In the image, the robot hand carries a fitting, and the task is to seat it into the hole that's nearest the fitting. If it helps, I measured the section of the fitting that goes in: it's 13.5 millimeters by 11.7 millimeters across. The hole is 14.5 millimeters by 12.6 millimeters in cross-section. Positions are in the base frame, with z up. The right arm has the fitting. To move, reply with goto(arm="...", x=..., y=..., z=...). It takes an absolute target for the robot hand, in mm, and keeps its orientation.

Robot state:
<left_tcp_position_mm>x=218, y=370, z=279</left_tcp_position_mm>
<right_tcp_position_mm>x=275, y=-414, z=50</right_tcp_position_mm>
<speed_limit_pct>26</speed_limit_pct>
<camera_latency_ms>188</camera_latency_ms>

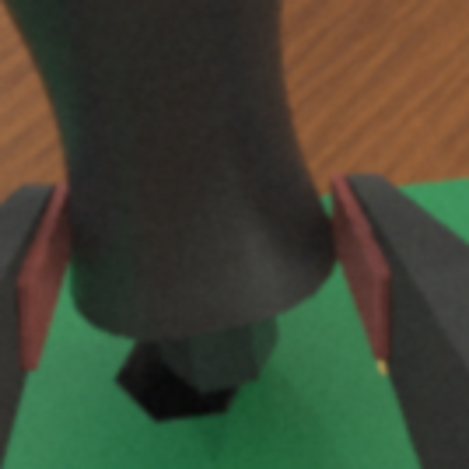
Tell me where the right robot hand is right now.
x=275, y=-414, z=50
